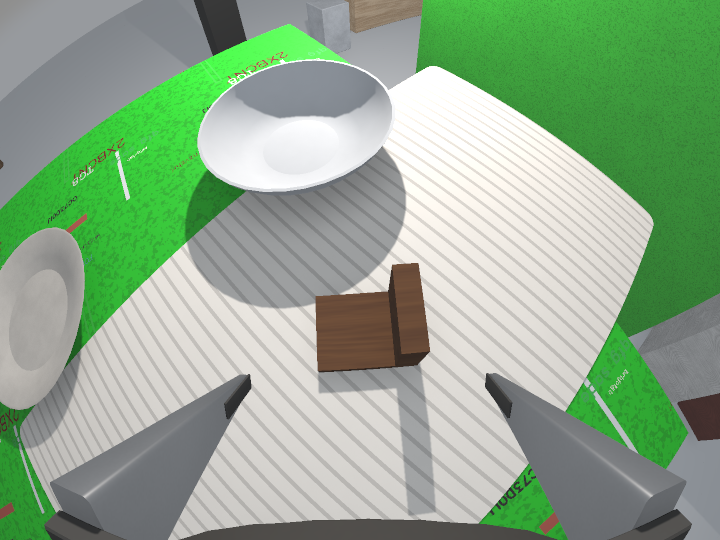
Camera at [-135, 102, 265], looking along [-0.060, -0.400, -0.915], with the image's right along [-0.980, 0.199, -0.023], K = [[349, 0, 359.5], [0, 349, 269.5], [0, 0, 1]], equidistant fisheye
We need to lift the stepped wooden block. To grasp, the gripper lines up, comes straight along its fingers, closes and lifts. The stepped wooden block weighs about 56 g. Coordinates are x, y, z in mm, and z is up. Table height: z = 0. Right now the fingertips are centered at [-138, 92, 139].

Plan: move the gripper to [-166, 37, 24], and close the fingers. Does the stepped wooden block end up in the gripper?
Yes
